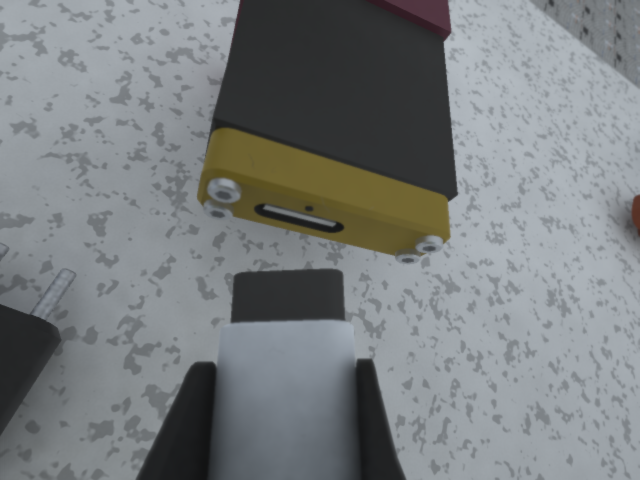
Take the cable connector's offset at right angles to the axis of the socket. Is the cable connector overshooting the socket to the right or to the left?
left

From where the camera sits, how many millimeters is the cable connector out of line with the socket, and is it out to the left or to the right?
1.2 mm, to the left

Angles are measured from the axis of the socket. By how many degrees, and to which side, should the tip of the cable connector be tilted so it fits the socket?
6° to the right

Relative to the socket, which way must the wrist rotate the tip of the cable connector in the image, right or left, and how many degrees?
Right, 6 degrees

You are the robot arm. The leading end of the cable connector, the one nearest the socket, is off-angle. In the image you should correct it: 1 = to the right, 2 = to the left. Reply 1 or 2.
1

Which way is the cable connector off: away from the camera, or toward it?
toward

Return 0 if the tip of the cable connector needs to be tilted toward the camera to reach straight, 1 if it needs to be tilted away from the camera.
1

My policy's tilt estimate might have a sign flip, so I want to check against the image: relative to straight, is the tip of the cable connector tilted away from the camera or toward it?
The tip is tilted toward the camera.
